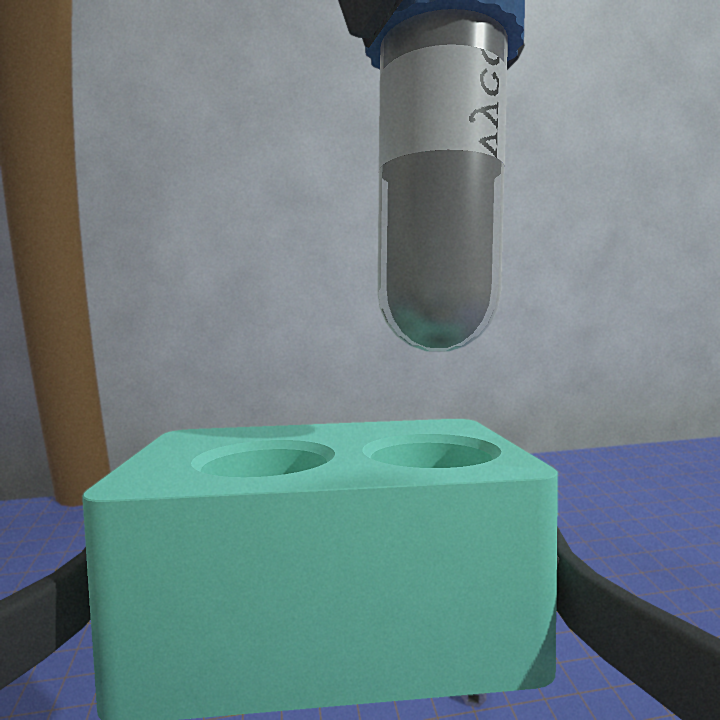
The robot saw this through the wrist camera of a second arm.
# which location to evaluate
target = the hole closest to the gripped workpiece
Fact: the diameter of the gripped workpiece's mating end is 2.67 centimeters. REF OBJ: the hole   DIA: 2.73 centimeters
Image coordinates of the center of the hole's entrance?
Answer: (430, 448)
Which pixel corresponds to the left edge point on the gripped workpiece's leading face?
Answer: (424, 351)
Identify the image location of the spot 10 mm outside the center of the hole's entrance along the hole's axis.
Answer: (430, 405)
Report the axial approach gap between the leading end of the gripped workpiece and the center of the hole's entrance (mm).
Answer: 22 mm
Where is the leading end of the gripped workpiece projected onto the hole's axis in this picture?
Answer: (429, 351)
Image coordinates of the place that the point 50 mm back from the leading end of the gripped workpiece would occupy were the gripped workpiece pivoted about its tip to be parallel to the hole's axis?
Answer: (434, 116)
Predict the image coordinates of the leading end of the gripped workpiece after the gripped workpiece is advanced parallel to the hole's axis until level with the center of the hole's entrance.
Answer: (438, 449)
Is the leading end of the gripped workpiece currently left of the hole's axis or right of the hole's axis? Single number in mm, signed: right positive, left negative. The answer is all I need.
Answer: 2
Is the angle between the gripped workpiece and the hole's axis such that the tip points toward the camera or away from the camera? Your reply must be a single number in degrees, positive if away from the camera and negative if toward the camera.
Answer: -2
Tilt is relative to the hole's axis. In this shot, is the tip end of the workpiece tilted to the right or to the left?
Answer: It's tilted to the left.
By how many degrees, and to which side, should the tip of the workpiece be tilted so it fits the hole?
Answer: 2° to the right
